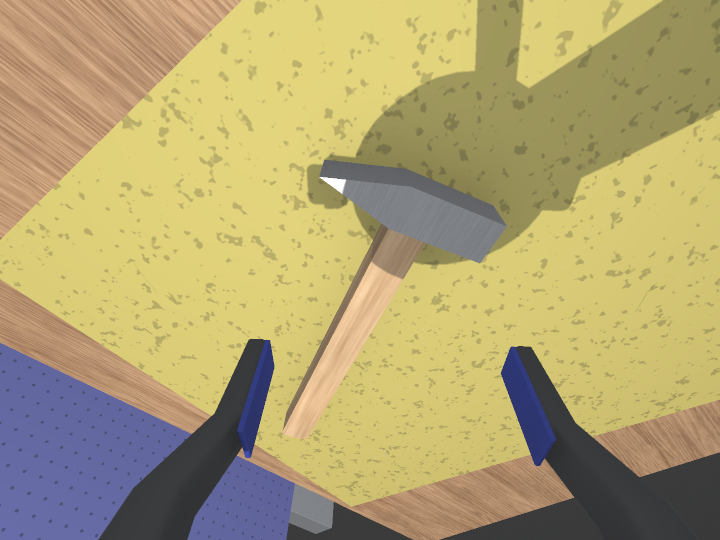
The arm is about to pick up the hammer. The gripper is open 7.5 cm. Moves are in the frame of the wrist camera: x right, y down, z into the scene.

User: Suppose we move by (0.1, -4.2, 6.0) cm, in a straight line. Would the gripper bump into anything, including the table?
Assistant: No

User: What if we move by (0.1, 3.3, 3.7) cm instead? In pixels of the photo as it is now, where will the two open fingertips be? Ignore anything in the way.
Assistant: (296, 410) and (473, 415)

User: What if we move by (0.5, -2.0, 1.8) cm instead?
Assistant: (296, 288) and (498, 293)

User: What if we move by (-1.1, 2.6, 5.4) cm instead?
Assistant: (277, 381) and (437, 385)

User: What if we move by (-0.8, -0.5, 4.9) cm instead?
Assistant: (281, 318) and (445, 323)

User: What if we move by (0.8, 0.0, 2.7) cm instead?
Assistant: (308, 338) and (497, 343)

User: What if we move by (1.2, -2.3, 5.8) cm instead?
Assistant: (325, 277) and (480, 282)

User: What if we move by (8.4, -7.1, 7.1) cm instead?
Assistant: (467, 185) and (612, 188)
